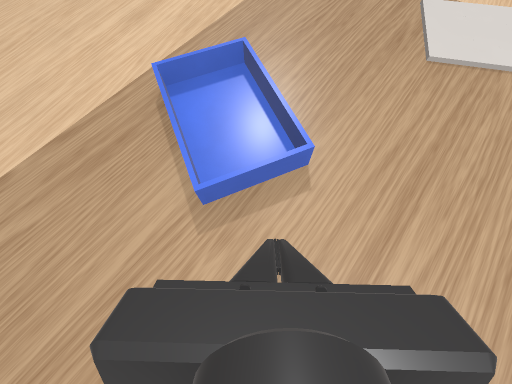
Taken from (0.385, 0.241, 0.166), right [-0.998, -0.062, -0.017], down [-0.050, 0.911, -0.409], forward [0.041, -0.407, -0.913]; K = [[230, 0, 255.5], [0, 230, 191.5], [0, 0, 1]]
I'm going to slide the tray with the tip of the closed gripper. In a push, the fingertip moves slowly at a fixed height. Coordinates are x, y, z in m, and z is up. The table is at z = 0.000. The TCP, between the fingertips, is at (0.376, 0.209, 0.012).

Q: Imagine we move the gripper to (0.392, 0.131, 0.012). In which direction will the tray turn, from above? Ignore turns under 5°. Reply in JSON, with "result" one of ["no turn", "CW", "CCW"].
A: {"result": "CCW"}

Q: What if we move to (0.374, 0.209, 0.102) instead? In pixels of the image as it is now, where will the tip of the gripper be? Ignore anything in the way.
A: (302, 180)

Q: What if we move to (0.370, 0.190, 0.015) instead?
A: (285, 214)
